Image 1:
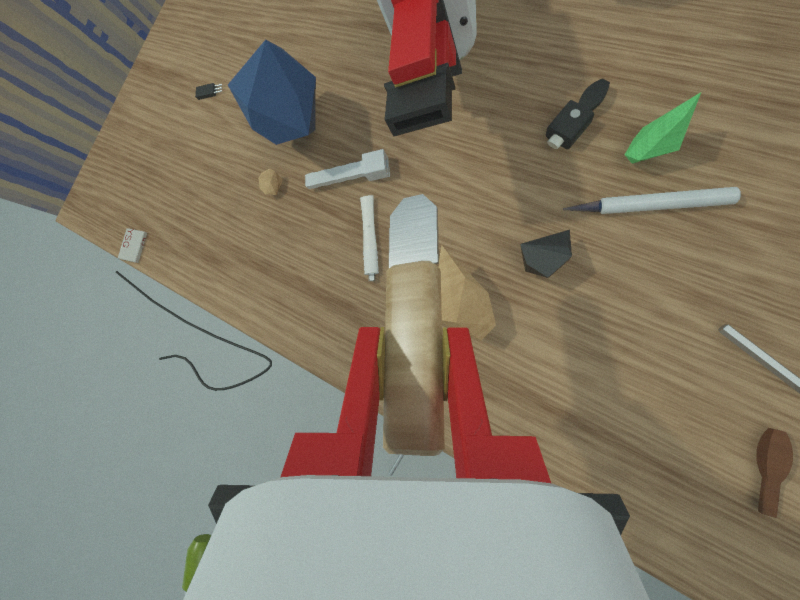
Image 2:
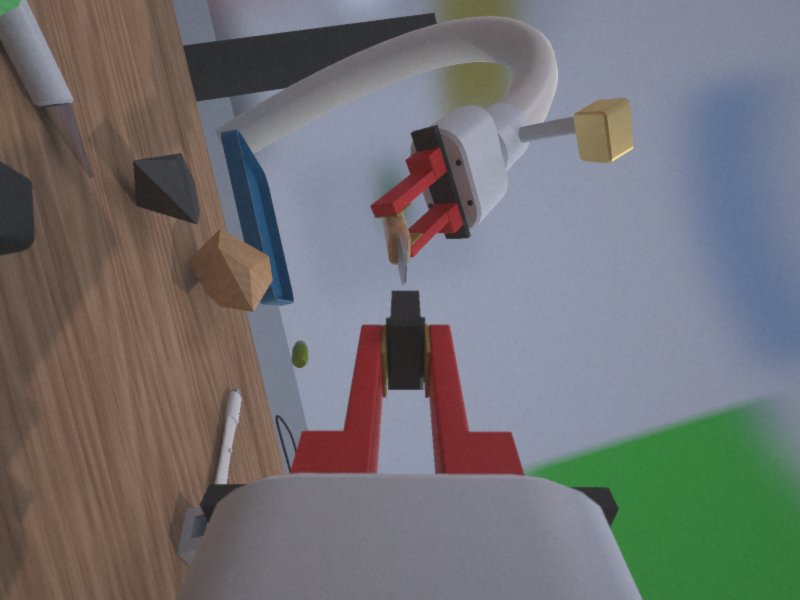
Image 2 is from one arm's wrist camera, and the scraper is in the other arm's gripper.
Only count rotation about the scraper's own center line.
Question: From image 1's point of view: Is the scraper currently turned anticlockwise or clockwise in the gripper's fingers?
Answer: Anticlockwise

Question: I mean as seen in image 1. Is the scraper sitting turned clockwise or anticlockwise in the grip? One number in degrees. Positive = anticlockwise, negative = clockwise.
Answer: 22

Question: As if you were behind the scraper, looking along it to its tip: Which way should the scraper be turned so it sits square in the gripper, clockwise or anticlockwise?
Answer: Clockwise
